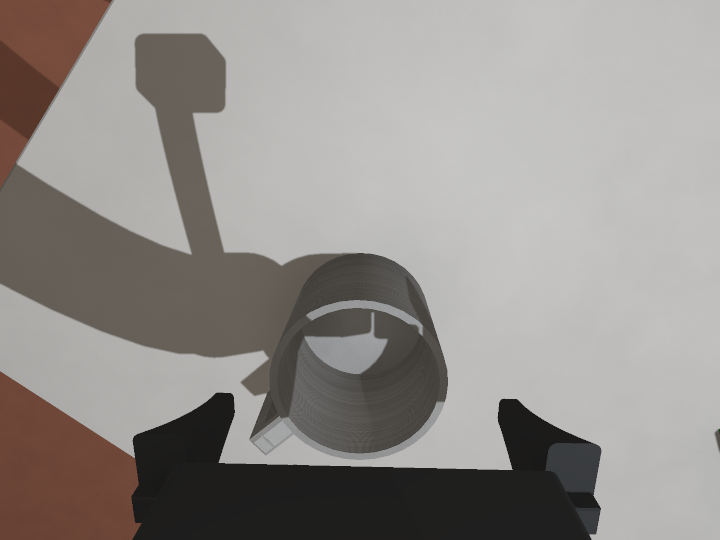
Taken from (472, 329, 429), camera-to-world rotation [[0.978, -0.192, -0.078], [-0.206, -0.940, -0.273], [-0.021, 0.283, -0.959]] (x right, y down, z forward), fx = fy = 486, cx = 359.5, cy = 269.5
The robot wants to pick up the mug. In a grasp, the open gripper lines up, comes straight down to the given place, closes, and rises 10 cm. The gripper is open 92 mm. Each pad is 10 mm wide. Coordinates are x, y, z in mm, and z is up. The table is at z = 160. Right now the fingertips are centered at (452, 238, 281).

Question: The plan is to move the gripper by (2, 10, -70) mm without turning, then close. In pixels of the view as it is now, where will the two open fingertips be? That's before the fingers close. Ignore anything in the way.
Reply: (272, 305) and (463, 309)

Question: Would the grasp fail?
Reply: No.

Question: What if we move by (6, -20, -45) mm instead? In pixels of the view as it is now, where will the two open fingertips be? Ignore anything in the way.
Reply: (287, 385) and (492, 390)

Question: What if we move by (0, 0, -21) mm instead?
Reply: (248, 375) and (484, 379)
